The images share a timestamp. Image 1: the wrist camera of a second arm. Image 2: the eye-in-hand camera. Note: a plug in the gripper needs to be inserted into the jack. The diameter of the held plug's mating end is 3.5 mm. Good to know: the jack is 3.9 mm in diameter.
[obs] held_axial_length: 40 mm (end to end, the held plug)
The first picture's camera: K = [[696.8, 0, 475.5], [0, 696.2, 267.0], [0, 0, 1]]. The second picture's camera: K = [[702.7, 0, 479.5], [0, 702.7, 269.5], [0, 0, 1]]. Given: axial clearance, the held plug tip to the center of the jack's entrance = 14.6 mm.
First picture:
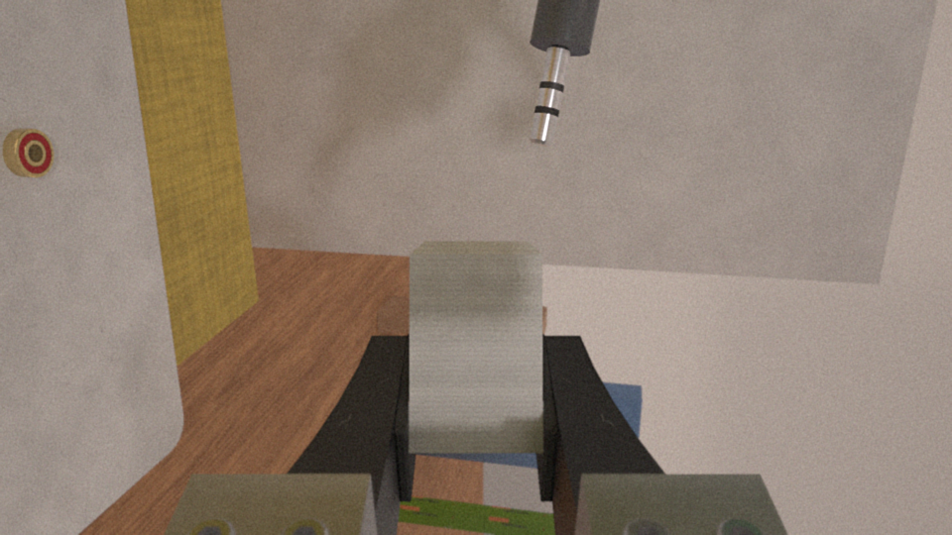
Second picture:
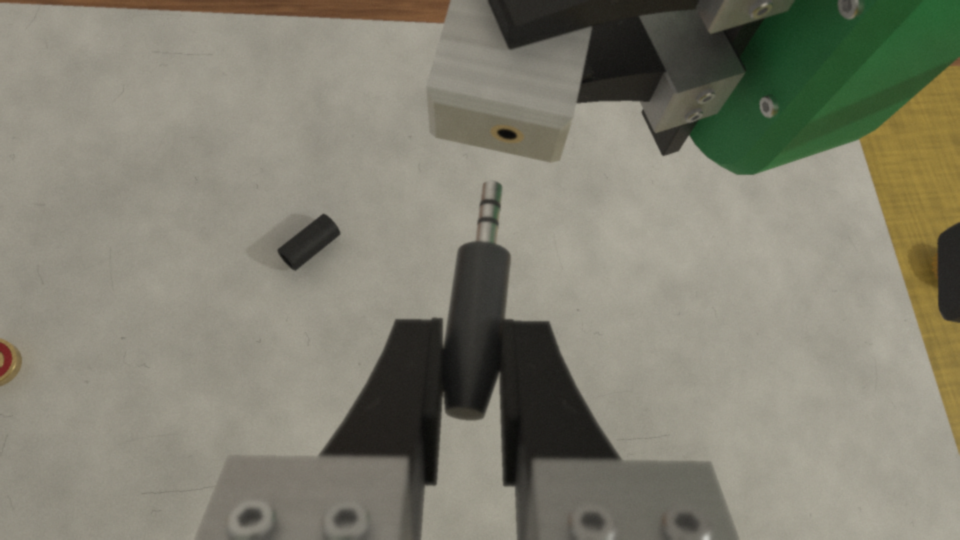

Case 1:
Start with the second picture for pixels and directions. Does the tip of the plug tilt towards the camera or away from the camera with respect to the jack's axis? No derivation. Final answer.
away

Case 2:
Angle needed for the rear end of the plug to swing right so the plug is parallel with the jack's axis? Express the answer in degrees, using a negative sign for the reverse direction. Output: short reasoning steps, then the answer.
Tip at (492, 184)
30 mm back along its center line: (472, 347)
If it were straight, that would be at (451, 355)
The difference has a component of 18.2 px right
At about 6.55 px/mm, that's 18.2 / 6.55 = 2.8 mm
Its rear end leans asin(2.8 / 30) = 5° that way, so its tip points left
So: -5

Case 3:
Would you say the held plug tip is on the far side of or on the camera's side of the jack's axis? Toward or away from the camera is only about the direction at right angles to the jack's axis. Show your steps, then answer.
The second picture: tip at (492, 184), jack at (507, 134)
The first picture: tip at (540, 144), jack at (482, 245)
Let g be the gap along the axis, d the offset away from the second picture's camera, and s the offset to the right in the second picture
s ≈ -0.4 mm
In the second picture it looks 8.7 mm out along the axis: 0.88 g + 0.48 d = 8.7
In the first picture it looks 8.4 mm across the axis (right is positive): -1.0 d - 0.04 s = 8.4
Solving: g = 14.5 mm, d = -8.4 mm
So: camera's side
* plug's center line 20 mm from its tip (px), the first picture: (568, 4)
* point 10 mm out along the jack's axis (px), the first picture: (482, 176)
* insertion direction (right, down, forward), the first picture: [0.00, 1.00, -0.03]
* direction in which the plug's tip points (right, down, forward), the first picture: [-0.19, 0.98, 0.07]
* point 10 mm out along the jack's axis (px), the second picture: (495, 181)
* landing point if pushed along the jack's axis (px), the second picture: (510, 110)
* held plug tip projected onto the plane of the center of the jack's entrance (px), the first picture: (540, 245)
